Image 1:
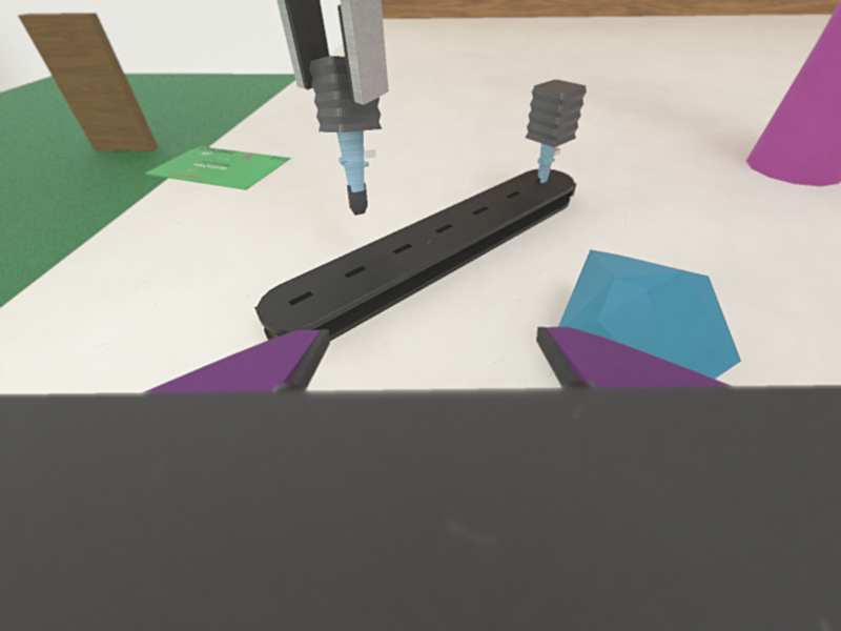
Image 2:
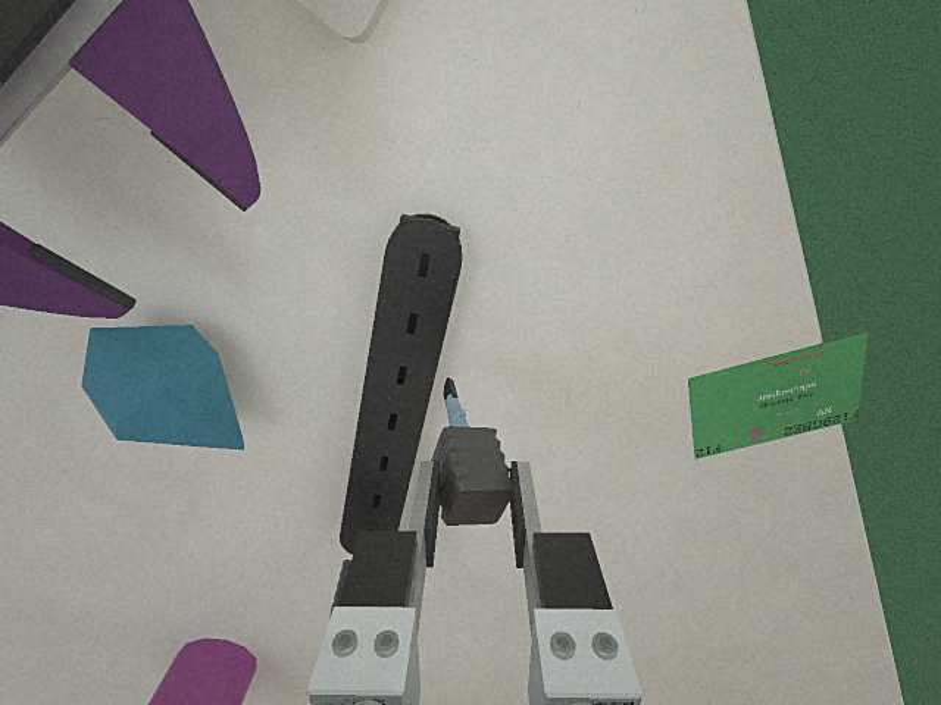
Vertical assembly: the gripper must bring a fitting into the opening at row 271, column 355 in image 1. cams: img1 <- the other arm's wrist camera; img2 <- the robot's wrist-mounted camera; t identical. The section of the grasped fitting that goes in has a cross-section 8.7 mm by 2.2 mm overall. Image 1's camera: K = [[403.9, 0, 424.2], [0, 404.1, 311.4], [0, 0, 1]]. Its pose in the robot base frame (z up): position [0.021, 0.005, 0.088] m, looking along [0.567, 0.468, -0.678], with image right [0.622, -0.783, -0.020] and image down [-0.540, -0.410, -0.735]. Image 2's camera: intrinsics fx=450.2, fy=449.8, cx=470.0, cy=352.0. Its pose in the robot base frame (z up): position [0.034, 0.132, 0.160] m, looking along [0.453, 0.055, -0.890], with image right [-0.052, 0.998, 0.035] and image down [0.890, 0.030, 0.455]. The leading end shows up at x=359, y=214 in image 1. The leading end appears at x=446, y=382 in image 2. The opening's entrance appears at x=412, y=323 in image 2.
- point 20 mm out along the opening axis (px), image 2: x=408, y=344
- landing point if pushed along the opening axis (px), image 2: x=447, y=366
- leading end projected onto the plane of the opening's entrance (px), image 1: x=363, y=239

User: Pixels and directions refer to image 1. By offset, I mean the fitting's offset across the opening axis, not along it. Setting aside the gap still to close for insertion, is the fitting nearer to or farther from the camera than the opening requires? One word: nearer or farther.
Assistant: farther
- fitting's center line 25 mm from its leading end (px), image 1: x=353, y=156

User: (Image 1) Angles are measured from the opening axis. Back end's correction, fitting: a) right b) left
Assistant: b

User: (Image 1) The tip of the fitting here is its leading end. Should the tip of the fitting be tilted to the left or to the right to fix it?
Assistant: The tip should be tilted to the right.

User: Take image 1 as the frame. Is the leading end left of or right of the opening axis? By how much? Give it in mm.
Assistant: 5.8 mm right

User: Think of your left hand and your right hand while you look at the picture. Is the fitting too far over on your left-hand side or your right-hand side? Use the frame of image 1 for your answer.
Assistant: It's too far over on the right-hand side.

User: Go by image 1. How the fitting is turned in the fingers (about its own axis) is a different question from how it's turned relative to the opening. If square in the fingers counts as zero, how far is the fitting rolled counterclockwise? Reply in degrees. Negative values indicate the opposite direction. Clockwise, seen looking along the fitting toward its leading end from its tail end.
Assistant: -17

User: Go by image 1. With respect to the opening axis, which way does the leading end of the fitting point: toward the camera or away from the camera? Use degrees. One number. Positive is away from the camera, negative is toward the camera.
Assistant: -16
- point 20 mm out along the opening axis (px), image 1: x=348, y=231
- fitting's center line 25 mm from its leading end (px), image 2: x=458, y=425

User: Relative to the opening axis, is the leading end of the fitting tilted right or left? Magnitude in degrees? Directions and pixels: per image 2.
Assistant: 12° left

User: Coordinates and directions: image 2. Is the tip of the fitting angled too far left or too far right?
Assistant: Too far left
